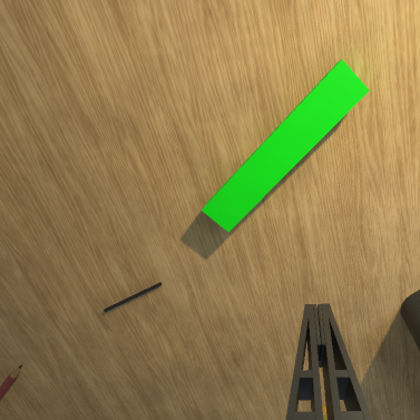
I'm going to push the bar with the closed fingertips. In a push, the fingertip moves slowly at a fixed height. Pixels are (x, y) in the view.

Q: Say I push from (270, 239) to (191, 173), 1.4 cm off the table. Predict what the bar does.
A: It slides, and turns clockwise by about 35° (seen from above).
